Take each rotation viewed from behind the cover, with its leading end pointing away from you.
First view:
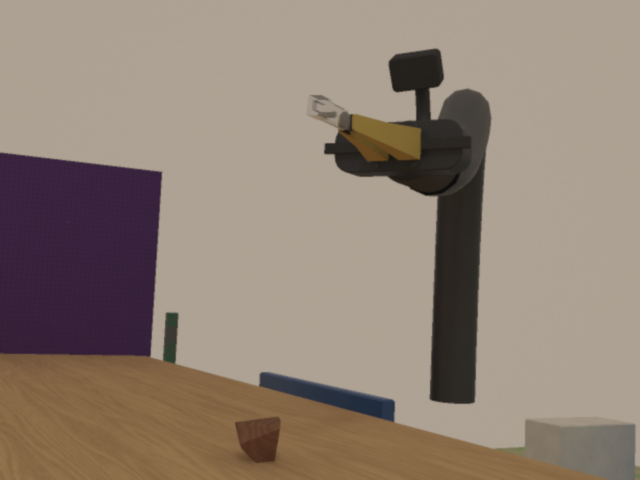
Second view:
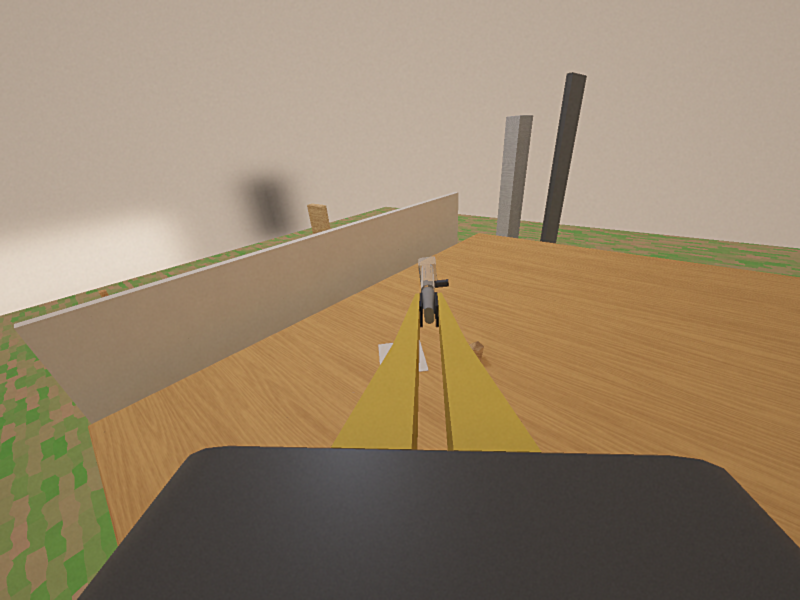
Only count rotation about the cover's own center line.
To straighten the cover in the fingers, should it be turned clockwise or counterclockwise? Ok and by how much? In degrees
Clockwise, 5°
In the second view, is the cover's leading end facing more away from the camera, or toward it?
Away
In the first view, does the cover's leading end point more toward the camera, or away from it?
Toward
